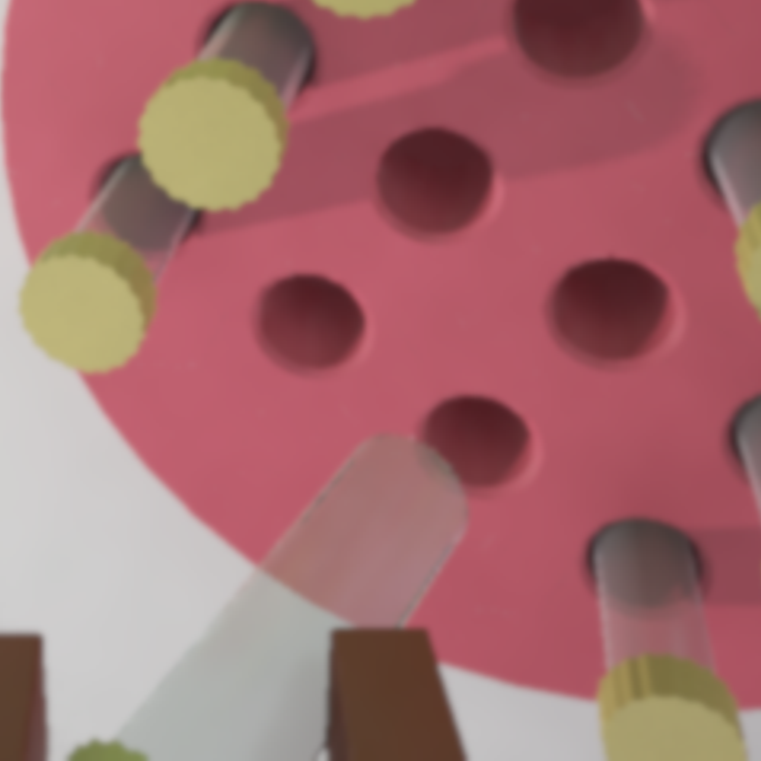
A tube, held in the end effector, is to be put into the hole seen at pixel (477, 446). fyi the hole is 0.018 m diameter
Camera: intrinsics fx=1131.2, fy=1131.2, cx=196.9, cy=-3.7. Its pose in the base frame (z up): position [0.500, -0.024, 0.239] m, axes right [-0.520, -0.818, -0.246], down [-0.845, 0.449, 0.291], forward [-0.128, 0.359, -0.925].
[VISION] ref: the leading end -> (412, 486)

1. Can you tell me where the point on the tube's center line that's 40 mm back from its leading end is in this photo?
(224, 739)
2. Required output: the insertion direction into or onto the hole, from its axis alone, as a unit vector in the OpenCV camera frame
[0.25, -0.29, 0.92]
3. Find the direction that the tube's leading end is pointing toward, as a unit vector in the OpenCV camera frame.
[0.58, -0.25, 0.78]
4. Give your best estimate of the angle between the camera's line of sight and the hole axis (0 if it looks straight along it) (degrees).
38°
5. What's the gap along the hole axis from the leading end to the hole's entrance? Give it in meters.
0.0463 m
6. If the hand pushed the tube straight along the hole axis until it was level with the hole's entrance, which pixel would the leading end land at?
(432, 283)
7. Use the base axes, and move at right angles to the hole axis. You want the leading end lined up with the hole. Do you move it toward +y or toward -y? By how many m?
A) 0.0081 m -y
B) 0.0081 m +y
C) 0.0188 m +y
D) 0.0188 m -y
B
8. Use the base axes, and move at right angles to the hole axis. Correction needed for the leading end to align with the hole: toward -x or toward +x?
-x
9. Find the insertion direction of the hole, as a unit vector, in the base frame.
[0.00, 0.00, -1.00]
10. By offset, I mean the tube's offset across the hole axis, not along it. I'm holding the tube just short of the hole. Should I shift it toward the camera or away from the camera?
I should shift it away from the camera.
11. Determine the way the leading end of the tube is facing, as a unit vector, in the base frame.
[-0.19, -0.31, -0.93]
